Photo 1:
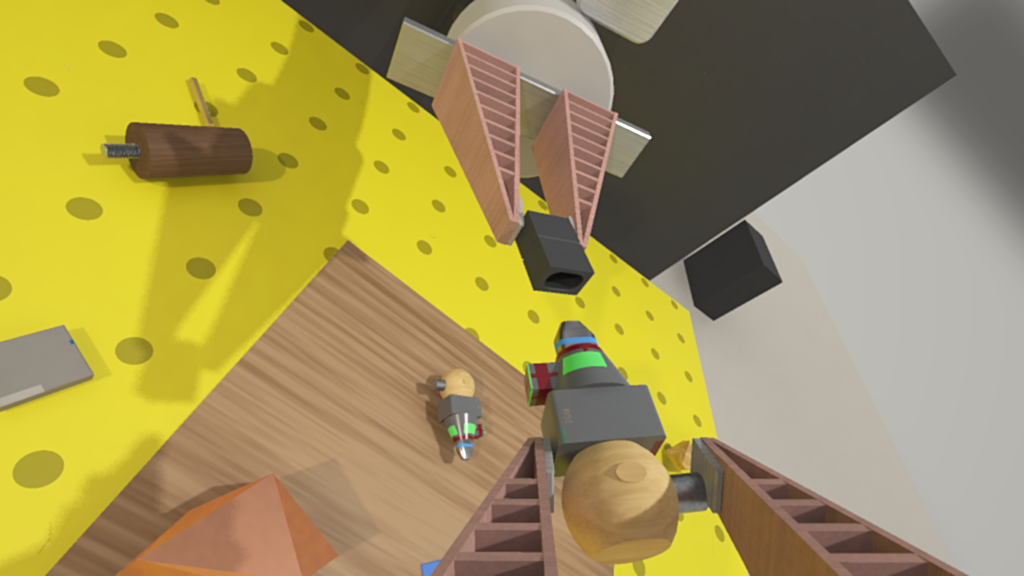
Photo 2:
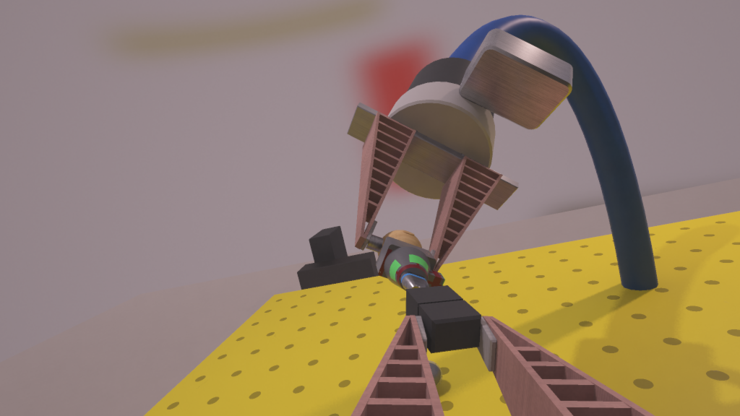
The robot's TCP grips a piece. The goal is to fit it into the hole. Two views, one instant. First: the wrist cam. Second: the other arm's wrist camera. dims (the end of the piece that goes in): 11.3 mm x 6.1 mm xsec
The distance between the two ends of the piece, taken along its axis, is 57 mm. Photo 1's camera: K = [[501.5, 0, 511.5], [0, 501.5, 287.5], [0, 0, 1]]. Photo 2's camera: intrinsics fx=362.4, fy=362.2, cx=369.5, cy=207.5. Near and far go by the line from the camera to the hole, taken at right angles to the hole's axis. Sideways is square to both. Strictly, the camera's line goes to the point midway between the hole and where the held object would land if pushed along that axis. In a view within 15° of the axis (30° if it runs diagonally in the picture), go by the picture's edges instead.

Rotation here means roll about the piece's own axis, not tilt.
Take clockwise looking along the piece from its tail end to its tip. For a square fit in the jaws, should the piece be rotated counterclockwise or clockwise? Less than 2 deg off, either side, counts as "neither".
Counterclockwise

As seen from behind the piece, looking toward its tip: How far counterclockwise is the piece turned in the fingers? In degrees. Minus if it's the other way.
-6

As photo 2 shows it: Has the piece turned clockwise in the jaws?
No
